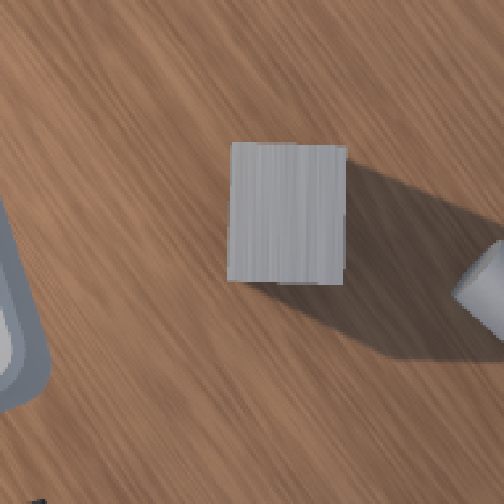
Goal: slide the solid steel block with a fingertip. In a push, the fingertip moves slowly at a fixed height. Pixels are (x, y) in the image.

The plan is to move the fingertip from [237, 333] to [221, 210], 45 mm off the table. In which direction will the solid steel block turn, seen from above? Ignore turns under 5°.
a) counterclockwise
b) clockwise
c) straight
b
